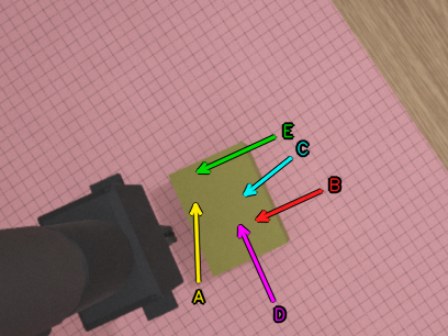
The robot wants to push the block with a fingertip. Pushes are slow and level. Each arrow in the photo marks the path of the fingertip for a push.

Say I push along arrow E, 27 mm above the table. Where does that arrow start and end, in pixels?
From (274, 137) to (198, 171)

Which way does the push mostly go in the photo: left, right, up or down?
left

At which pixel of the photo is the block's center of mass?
(231, 208)

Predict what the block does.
It slides, and turns counterclockwise by about 35° (seen from above).
